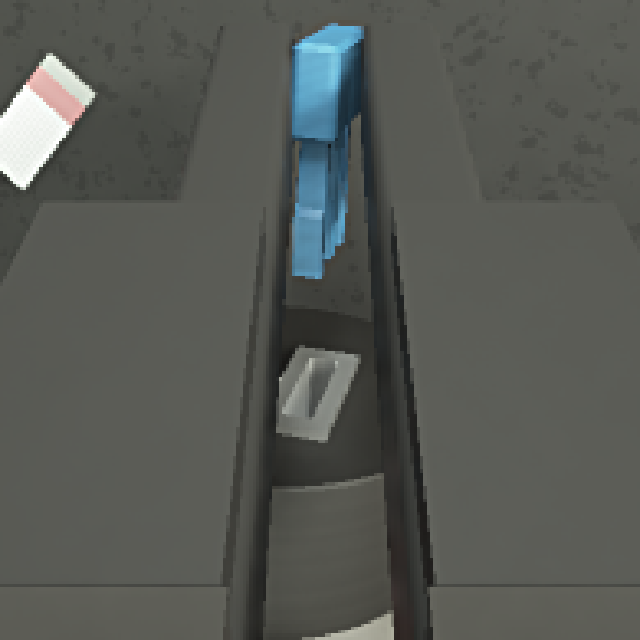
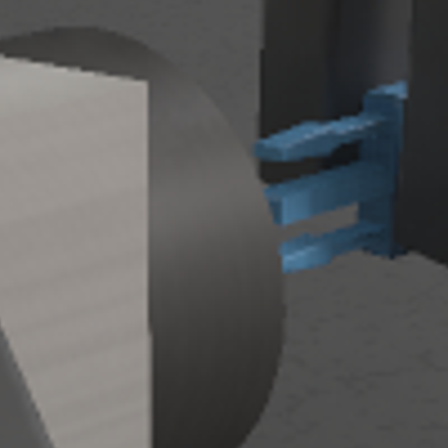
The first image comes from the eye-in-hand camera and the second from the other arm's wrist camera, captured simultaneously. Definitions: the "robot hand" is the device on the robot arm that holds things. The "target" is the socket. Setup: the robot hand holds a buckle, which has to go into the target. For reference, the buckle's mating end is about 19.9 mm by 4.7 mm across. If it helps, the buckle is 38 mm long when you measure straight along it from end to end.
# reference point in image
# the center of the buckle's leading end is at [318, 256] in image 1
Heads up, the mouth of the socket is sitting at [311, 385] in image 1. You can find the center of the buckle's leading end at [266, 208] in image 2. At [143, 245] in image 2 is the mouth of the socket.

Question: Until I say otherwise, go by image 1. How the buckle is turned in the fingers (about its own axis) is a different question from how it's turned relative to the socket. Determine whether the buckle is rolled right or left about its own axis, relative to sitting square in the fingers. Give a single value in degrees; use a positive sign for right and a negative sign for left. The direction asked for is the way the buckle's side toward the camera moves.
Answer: -13.0
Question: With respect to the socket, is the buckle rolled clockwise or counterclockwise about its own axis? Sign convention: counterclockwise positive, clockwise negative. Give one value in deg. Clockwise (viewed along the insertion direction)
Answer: 0.0
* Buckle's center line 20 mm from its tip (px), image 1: [326, 141]
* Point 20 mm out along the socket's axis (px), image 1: [318, 275]
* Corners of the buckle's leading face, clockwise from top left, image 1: [317, 237], [343, 240], [320, 278], [291, 274]
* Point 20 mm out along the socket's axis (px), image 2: [250, 213]
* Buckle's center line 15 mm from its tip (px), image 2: [340, 187]
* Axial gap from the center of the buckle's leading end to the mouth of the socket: 23.2 mm
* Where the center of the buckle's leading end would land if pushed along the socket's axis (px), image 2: [143, 245]
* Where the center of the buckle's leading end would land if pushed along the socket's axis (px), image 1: [311, 385]
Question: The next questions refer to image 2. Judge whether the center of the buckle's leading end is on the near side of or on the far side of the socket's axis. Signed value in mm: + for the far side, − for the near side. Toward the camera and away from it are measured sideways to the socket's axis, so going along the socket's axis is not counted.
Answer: 0.1
